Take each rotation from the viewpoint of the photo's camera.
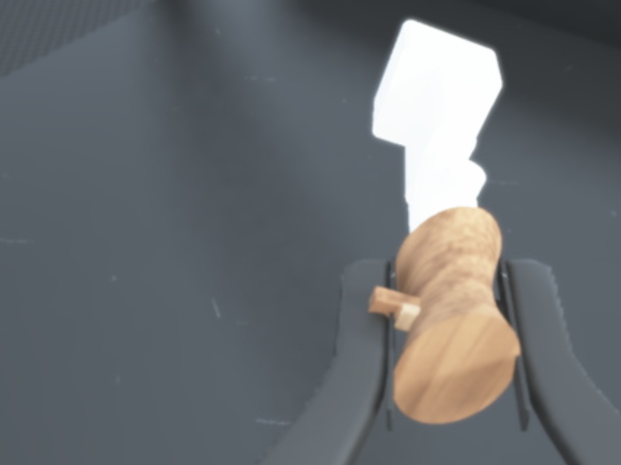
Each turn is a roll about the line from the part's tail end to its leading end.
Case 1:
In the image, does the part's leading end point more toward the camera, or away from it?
Away
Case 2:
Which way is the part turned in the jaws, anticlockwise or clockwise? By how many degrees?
21° clockwise
